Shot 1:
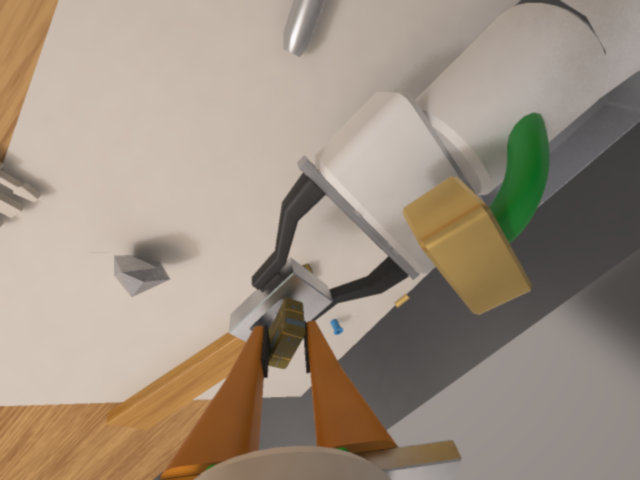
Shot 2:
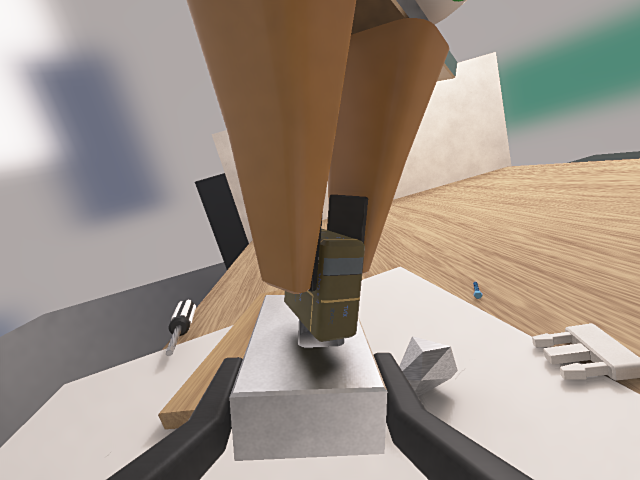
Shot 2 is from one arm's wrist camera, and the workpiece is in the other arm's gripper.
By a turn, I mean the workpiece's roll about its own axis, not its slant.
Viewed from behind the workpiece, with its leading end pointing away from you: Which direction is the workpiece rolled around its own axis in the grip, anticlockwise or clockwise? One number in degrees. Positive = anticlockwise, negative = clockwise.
-26.7

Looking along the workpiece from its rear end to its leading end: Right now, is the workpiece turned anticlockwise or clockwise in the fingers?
Clockwise
